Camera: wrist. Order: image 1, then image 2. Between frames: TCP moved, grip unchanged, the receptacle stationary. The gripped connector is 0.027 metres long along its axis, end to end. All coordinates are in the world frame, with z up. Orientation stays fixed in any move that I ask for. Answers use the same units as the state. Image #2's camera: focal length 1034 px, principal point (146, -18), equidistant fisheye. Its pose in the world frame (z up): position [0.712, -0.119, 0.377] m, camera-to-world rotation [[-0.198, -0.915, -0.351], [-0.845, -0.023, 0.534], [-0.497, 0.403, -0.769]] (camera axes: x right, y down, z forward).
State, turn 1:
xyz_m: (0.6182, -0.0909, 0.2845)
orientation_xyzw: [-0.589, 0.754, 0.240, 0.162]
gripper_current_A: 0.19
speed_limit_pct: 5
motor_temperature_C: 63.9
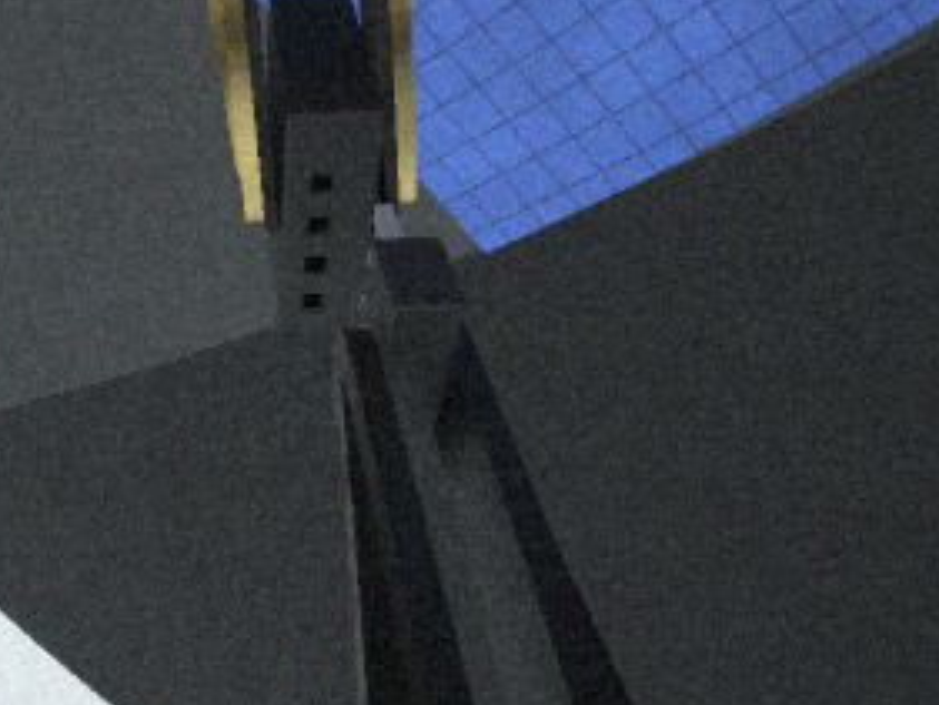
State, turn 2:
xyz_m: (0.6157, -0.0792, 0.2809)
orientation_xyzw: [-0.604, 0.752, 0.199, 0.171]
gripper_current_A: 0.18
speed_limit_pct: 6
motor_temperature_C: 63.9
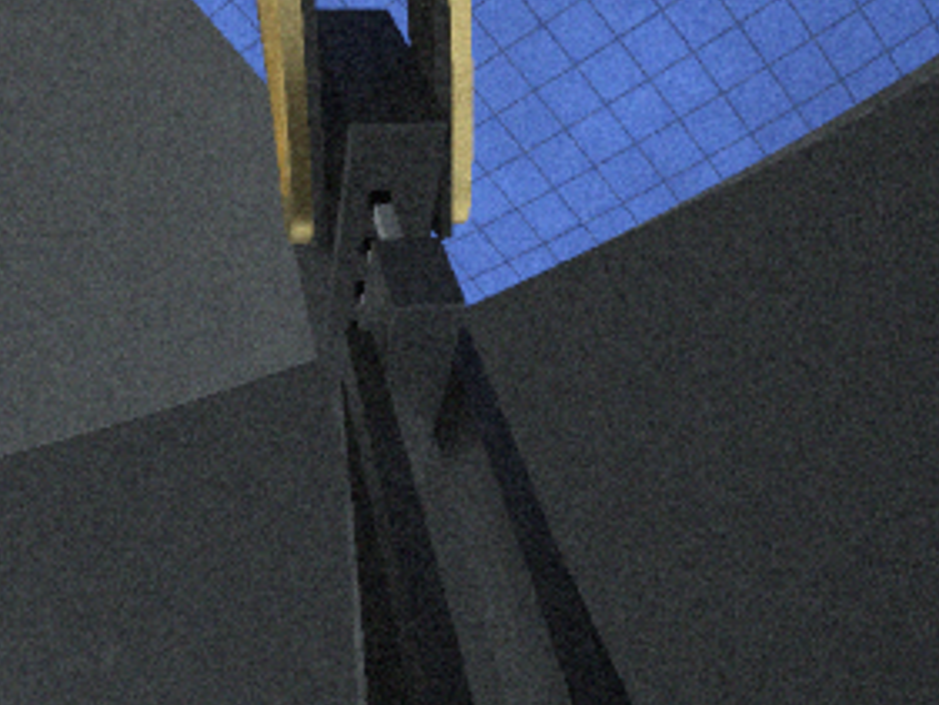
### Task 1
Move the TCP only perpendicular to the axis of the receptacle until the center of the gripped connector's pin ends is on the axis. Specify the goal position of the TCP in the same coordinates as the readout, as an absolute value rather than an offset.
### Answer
(0.6159, -0.0794, 0.2808)
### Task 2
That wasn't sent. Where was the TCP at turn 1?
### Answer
(0.6182, -0.0909, 0.2845)
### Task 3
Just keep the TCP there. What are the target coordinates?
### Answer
(0.6157, -0.0792, 0.2809)
